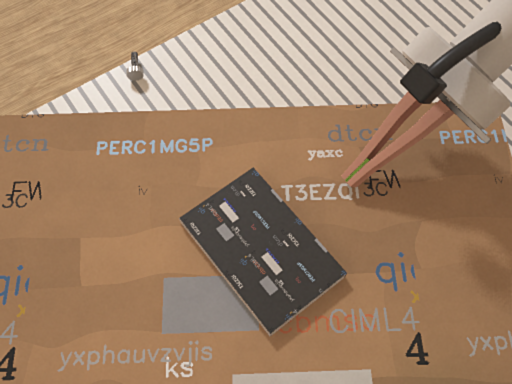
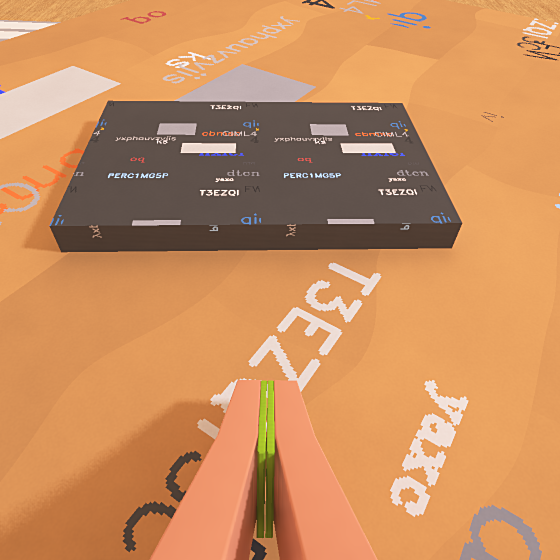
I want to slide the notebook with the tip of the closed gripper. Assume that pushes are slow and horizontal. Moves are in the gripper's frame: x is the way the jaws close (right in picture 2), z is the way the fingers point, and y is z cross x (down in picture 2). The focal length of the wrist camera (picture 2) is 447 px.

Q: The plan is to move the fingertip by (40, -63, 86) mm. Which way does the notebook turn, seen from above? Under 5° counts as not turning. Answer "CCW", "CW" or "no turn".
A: CCW
